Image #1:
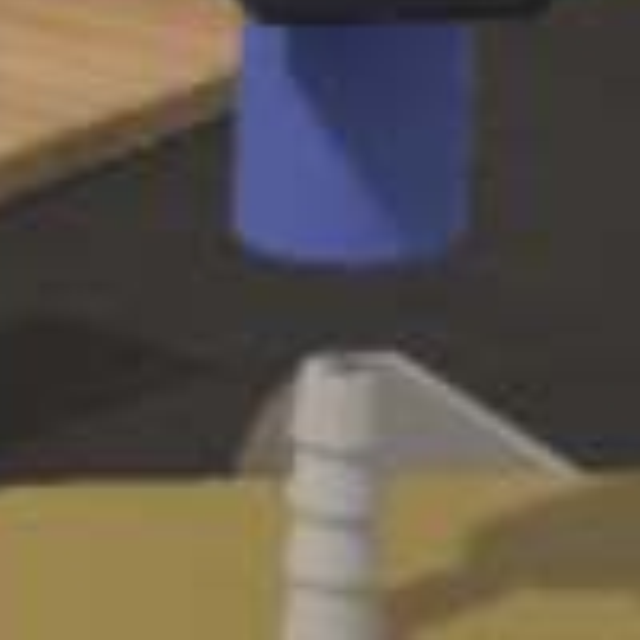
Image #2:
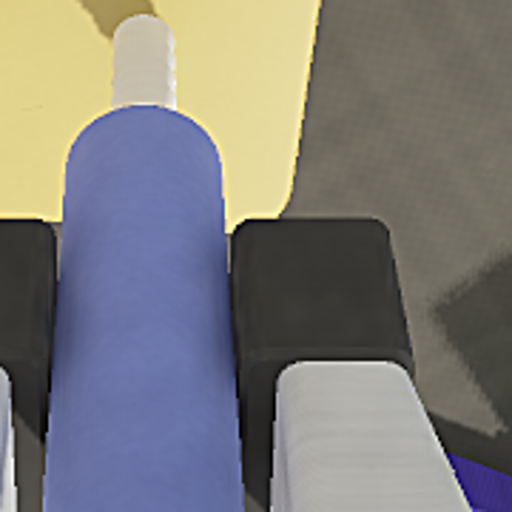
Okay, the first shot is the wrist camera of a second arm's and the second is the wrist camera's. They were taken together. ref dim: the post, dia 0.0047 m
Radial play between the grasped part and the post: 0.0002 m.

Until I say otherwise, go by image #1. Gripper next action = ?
It's lined up and straight, so slide it straight on.
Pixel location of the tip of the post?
(343, 368)
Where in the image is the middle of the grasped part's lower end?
(349, 234)
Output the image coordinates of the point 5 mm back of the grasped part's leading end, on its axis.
(353, 126)
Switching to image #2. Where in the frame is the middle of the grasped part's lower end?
(143, 171)
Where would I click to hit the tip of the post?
(143, 125)
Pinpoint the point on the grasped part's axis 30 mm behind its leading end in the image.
(143, 456)
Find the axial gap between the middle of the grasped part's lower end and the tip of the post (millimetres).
6 mm
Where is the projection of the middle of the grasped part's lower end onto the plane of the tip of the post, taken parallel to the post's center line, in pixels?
(143, 125)
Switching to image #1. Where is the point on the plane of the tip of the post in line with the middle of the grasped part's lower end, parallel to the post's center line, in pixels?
(343, 368)
